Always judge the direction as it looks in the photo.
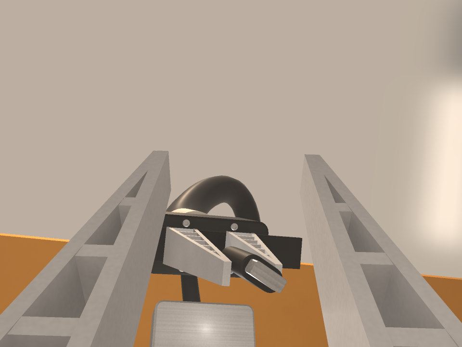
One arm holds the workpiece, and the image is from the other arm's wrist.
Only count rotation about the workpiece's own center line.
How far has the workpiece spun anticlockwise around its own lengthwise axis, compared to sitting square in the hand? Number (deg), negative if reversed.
-29
